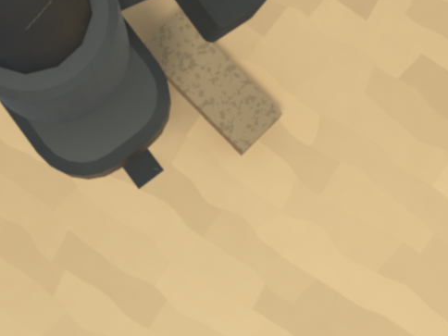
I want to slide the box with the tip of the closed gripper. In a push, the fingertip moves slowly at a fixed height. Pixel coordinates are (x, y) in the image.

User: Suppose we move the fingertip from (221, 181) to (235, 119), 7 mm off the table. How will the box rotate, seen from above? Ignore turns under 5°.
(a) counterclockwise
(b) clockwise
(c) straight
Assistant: a
